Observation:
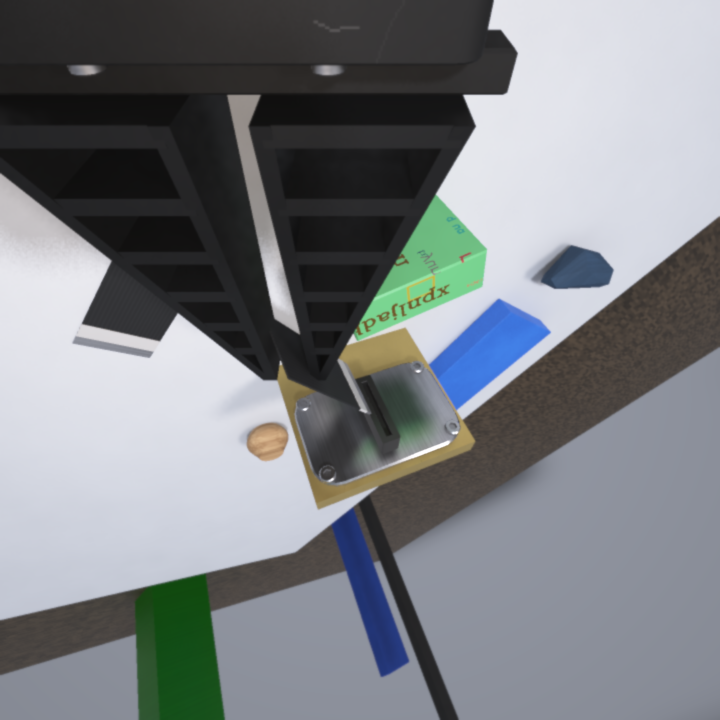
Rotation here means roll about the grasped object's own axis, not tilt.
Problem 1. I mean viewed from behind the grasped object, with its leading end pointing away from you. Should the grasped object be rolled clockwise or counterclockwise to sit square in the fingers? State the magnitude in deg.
27° clockwise

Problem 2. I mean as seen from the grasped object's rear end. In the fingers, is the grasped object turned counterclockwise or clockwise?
Counterclockwise

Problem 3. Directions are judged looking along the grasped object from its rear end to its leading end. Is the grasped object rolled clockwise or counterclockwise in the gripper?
Counterclockwise
